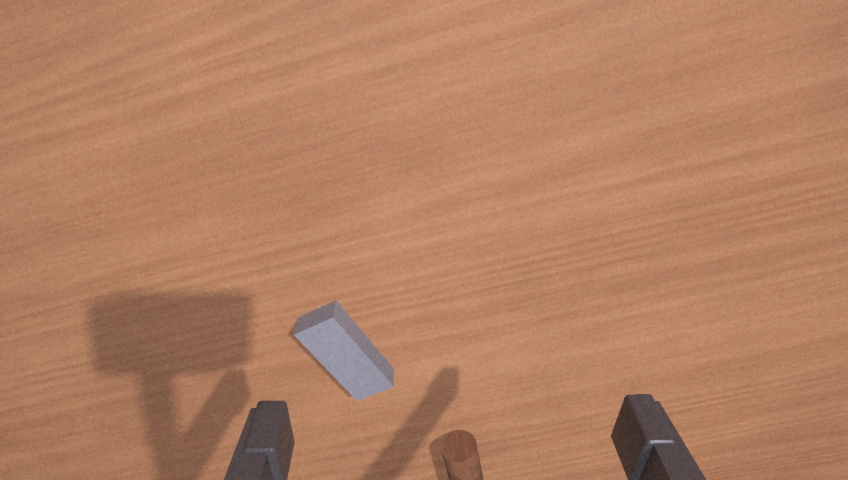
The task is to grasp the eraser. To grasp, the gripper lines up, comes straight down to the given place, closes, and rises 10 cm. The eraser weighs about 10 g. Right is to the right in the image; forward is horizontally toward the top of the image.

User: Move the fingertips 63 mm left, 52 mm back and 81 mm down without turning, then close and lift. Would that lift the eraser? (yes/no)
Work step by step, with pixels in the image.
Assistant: Open fingertips: (204, 348) and (401, 345)
Their height above the table: 5 mm
Way in: clear.
The fingers overlap it by 6 mm from their tips.
Width at the pads: 25 mm
Once gripped, the pads press on it head-on.
Weight: about 10 g
Center of mass: (347, 352), 4 mm horizontally from the middle of where it's gripped
The pads can hold that.
Answer: yes

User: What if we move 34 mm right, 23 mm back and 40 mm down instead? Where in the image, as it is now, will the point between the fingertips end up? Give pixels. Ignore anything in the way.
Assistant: (536, 365)

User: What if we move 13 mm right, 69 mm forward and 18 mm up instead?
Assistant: (552, 251)
